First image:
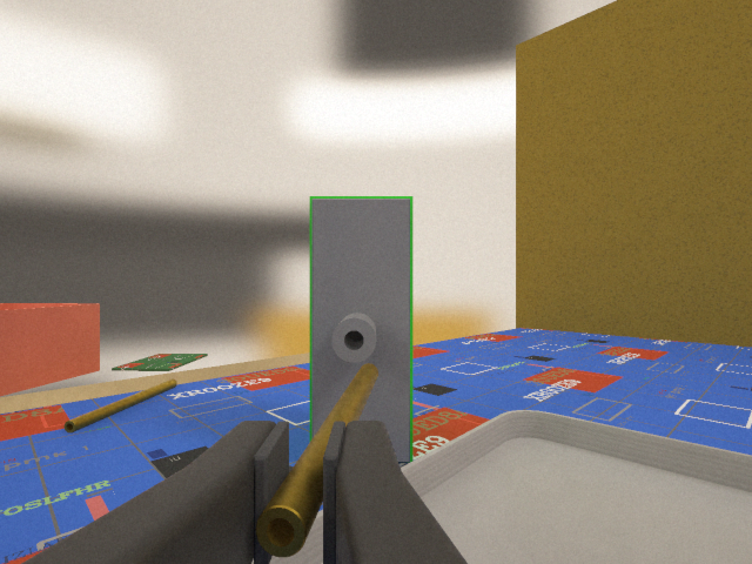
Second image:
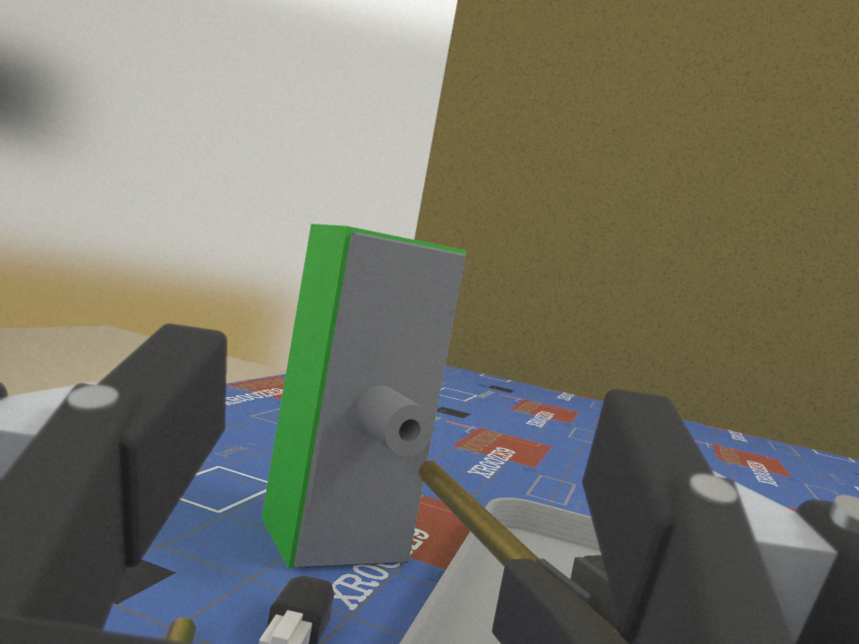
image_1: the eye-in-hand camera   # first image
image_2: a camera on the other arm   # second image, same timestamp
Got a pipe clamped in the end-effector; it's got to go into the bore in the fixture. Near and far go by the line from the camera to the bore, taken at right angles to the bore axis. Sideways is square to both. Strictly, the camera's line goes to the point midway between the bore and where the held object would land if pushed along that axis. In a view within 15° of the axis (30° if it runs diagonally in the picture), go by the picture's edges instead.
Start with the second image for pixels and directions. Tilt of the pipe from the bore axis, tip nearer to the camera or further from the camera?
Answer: Further
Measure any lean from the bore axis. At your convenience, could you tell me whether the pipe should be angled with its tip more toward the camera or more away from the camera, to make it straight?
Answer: Toward
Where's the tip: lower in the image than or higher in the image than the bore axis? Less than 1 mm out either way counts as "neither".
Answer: Lower
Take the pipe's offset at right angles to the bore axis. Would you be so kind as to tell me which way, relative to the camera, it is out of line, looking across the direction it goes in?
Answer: Away from the camera
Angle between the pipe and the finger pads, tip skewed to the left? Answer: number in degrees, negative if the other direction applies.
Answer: -6
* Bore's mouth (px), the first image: (354, 340)
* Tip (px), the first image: (368, 372)
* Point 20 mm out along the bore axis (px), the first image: (351, 348)
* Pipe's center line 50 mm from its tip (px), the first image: (346, 412)
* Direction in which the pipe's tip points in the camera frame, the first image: [0.11, 0.00, 0.99]
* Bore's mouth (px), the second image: (409, 430)
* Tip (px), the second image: (428, 471)
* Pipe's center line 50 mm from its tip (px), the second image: (490, 532)
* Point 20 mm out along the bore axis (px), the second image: (435, 448)
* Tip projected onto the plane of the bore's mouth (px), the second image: (419, 463)
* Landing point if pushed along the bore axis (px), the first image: (369, 368)
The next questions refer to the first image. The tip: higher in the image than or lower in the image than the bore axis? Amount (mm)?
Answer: Lower, 12.1 mm
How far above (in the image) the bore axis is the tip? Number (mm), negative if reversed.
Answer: -12.1
